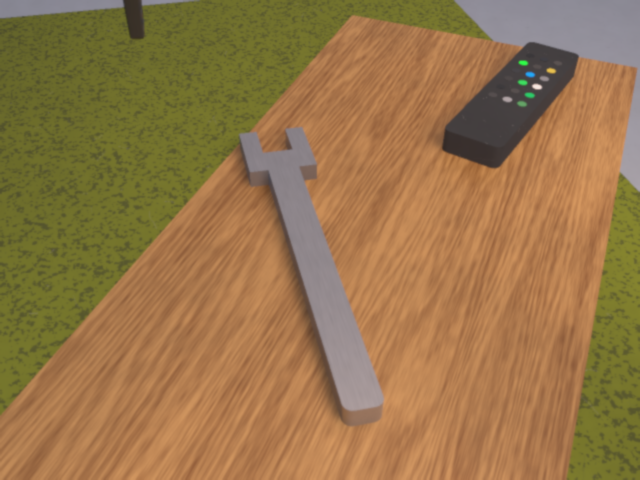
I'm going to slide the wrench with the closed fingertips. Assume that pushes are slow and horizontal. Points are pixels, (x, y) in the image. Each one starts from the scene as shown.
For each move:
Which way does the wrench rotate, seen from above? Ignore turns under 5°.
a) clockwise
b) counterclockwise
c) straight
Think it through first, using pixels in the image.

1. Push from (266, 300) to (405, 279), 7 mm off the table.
Center of mass: (304, 236)
Looking along the push, its line passes 51 mm right of the center of mass.
Pushing on the right turns it counterclockwise.
Answer: b

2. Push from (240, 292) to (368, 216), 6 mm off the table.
Center of mass: (304, 236)
Looking along the push, its line passes 12 mm right of the center of mass.
Pushing on the right turns it counterclockwise.
Answer: b

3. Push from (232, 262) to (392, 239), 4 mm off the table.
Center of mass: (304, 236)
Looking along the push, its line passes 12 mm right of the center of mass.
Pushing on the right turns it counterclockwise.
Answer: b
